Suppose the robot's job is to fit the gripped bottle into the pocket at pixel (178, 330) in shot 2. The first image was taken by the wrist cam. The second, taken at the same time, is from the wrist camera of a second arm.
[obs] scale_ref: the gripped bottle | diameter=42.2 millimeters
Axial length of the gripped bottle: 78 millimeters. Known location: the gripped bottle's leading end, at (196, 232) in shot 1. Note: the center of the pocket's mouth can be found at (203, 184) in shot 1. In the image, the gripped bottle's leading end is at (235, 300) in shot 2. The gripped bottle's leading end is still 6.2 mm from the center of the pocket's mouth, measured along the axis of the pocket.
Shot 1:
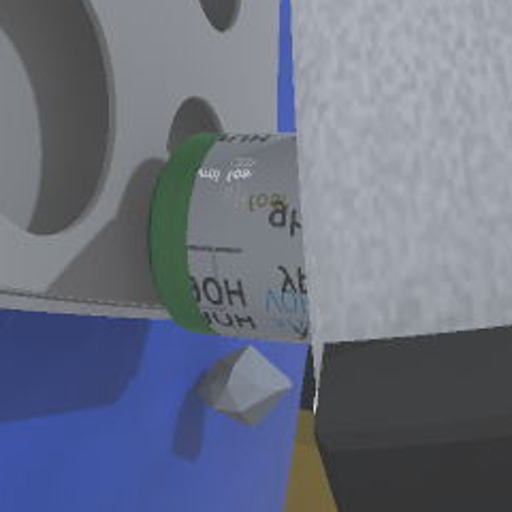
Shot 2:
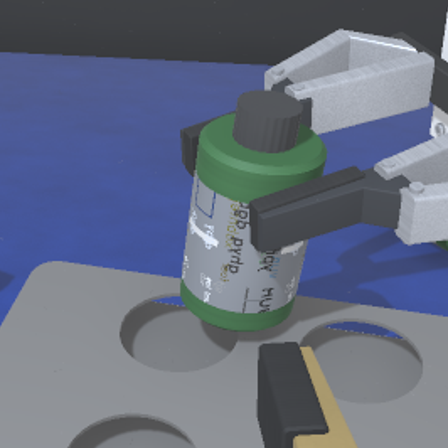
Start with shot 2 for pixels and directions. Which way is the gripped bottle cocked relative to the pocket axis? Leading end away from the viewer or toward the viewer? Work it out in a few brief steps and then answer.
If it were straight, the gripped bottle would be seen about 50° from end-on
It's seen about 55° from end-on
Its rear end leans 55 - 50 = 5° away from the viewer, so its leading end points toward the viewer
So: Toward
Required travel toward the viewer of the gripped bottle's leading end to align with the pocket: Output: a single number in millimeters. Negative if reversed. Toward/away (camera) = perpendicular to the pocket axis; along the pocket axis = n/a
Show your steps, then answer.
Shot 2: leading end at (235, 300), pocket at (178, 330)
Shot 1: leading end at (196, 232), pocket at (203, 184)
Let g be the gap along the axis, d the offset away from shot 2's camera, and s the offset to the right in shot 2
s ≈ 20.7 mm
In shot 2 it looks 11.3 mm out along the axis: 0.75 g + 0.66 d - 0.03 s = 11.3
In shot 1 it looks 10.1 mm across the axis (down is positive): 1.0 d - 0.03 s = 10.1
Solving: g = 6.5 mm, d = 10.7 mm
So: 10.7
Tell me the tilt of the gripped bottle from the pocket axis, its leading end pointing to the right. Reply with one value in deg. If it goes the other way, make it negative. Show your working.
Leading end at (235, 300)
50 mm back along its center line: (256, 180)
If it were straight, that would be at (241, 185)
The difference has a component of 15.7 px to the right
At about 2.99 px/mm, that's 15.7 / 2.99 = 5.3 mm
Its rear end leans asin(5.3 / 50) = 6° that way, so its leading end points to the left
So: -6
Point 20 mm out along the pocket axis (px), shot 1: (280, 180)
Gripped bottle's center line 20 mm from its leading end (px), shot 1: (282, 236)
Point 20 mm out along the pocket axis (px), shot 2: (178, 288)
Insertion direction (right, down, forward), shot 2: [0.03, 0.73, 0.68]
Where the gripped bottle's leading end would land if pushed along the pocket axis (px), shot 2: (235, 312)
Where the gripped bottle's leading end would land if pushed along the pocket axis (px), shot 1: (170, 233)
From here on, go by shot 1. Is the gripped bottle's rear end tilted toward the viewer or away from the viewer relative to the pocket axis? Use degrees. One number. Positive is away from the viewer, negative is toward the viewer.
-6
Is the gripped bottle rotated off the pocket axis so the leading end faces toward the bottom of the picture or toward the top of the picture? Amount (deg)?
Up, 4°
